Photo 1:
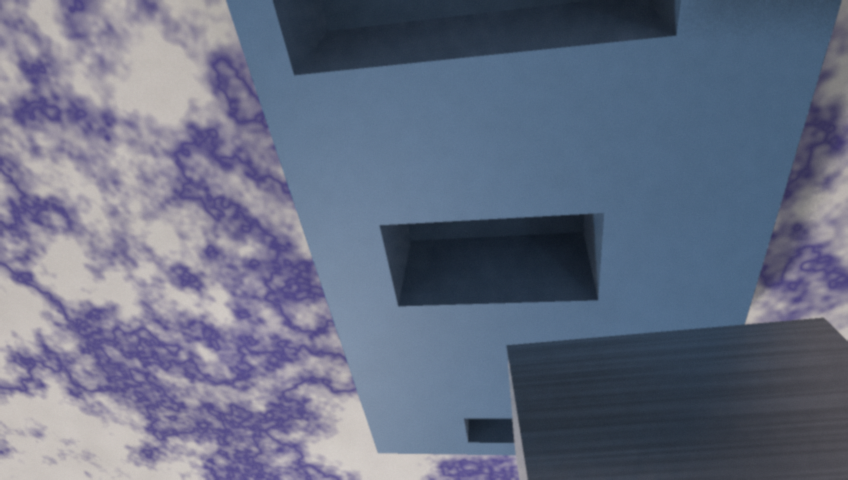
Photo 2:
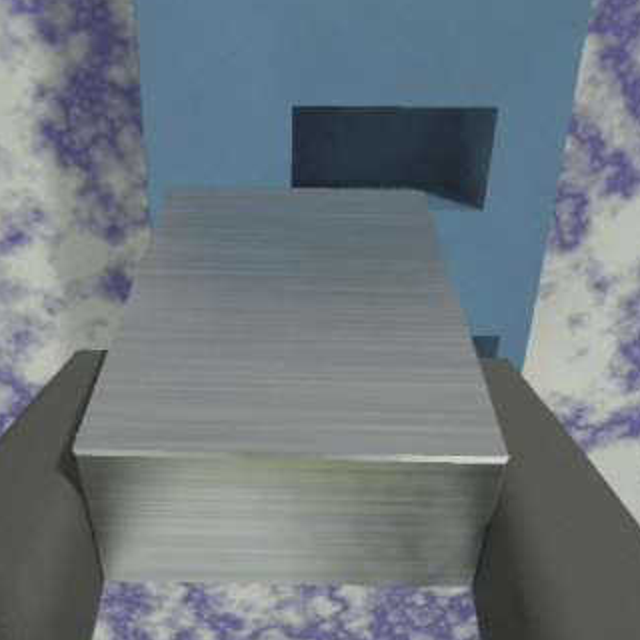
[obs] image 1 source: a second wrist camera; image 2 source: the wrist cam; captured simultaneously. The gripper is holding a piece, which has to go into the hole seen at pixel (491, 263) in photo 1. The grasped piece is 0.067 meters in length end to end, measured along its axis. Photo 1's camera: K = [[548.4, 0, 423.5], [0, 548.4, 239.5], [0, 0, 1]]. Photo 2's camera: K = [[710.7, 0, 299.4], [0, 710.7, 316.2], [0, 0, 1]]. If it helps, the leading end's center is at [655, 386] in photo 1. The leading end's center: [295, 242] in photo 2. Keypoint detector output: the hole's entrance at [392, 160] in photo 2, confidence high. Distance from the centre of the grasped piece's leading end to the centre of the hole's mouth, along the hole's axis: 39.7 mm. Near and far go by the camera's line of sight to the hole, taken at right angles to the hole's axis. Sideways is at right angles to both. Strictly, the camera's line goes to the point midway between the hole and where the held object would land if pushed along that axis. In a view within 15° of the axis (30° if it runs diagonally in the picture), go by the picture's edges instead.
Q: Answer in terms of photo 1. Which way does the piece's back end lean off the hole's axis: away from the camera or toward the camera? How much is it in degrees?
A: toward, 8.3°
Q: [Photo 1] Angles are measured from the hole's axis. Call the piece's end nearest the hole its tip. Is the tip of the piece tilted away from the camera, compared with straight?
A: Yes
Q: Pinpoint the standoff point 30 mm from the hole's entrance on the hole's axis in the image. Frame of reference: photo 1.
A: [491, 365]
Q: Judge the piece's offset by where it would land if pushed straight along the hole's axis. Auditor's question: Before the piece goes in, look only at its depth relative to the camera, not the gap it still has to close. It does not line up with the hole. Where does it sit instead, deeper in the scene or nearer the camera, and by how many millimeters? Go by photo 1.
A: Nearer the camera, 3.2 mm
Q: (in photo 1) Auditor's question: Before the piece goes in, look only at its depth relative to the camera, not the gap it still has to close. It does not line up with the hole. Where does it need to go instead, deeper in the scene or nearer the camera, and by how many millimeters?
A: Deeper in the scene, 3.2 mm
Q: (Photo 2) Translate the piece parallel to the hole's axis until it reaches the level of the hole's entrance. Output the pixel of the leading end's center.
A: [281, 184]
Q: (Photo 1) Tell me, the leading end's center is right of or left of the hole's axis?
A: right
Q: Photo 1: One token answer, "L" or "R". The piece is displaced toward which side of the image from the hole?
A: R
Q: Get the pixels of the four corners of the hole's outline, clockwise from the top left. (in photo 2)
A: [292, 105], [498, 107], [483, 210], [290, 211]
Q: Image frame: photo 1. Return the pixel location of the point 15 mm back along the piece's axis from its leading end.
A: [692, 463]
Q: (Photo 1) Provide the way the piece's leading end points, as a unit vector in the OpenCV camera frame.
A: [0.03, -0.47, 0.88]
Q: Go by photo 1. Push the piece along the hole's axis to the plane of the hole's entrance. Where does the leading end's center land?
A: [613, 238]
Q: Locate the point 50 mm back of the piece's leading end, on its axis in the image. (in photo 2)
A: [291, 422]
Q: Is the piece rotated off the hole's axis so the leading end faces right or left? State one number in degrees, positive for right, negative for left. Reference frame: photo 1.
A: -6.0
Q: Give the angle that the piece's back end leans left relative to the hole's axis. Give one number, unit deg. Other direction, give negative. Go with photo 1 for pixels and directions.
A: -6.0
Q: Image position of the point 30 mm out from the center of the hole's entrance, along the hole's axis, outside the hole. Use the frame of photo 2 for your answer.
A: [422, 197]
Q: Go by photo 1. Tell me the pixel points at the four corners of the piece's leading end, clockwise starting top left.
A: [509, 345], [817, 318], [791, 425], [517, 444]
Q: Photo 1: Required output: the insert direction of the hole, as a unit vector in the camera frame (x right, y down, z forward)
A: [0.10, -0.61, 0.79]
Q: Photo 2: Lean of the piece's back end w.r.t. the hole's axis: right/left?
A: left
